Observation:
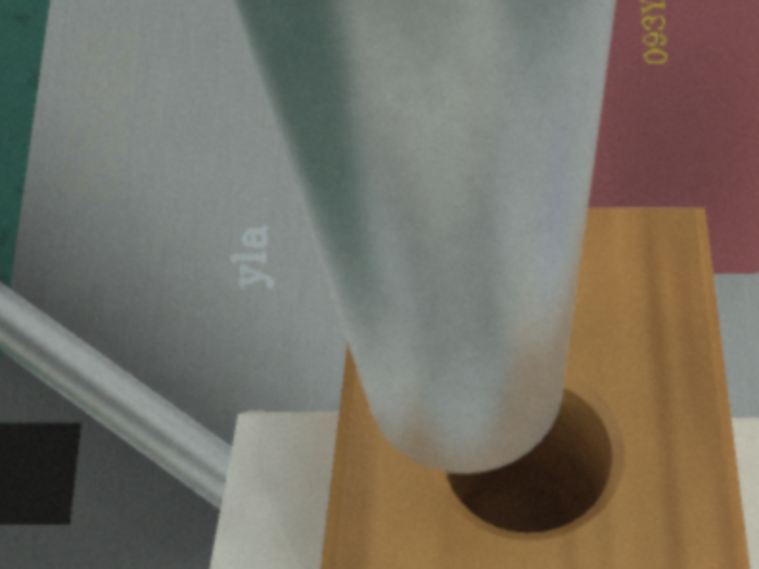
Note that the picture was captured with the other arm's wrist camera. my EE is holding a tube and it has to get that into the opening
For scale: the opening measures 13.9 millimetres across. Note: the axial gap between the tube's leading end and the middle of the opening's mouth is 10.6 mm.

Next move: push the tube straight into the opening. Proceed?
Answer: No. Move the tube 4.6 mm to the right. Then push it straight in.
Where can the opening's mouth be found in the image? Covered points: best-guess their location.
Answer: x=527, y=448
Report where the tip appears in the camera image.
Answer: x=465, y=383
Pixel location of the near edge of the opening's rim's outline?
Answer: x=529, y=529
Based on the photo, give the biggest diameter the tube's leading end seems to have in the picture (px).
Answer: 194
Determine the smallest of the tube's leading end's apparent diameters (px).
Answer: 169
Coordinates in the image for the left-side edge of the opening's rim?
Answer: x=442, y=448
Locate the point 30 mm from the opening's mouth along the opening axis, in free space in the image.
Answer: x=545, y=182
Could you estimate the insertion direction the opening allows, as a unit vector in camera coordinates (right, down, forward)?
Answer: [0.04, 0.44, 0.90]
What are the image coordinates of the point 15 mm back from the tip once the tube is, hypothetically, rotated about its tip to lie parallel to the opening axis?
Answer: x=452, y=243
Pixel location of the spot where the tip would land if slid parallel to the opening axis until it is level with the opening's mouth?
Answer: x=470, y=447
